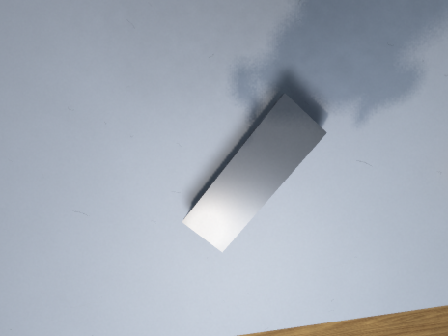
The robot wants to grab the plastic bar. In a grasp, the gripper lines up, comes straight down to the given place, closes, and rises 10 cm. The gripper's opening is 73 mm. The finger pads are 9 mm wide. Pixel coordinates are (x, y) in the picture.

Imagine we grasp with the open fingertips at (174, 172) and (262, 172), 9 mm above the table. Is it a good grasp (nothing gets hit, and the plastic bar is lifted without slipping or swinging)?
No.
